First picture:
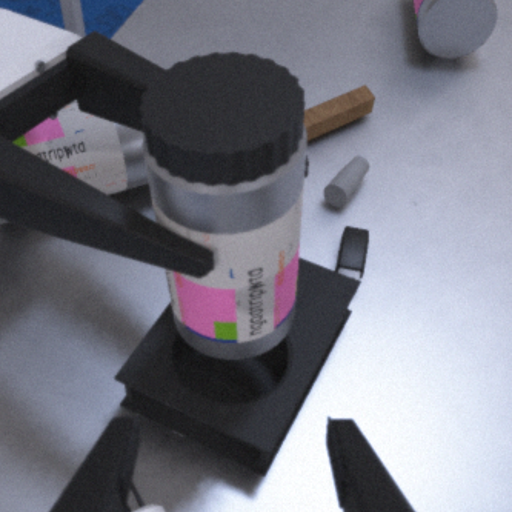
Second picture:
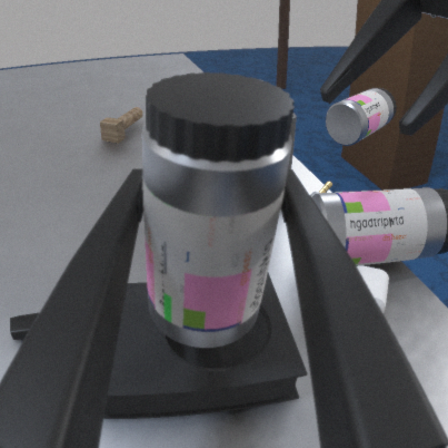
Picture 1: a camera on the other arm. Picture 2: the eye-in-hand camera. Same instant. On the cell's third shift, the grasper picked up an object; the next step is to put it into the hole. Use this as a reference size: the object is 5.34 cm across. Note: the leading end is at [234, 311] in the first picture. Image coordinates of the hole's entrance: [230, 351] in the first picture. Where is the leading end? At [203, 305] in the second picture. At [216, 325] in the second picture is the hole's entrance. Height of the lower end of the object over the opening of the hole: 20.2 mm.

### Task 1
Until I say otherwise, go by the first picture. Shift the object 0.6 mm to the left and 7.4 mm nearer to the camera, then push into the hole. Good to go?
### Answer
Not yet. Swing the object's tail end 4 deg to the right, pivoting on its leading end. Then make that move, and guide it straight in.
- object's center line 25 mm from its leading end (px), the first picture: [232, 274]
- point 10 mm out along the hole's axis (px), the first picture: [231, 338]
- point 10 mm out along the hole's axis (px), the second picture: [216, 313]
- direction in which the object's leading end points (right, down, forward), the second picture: [-0.05, 0.91, 0.42]
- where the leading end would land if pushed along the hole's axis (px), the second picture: [203, 330]
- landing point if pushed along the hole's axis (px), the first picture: [232, 338]
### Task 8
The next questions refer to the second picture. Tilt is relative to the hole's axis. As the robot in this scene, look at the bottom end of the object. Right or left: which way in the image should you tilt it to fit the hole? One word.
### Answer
right
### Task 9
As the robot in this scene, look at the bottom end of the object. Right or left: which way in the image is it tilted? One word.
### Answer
left
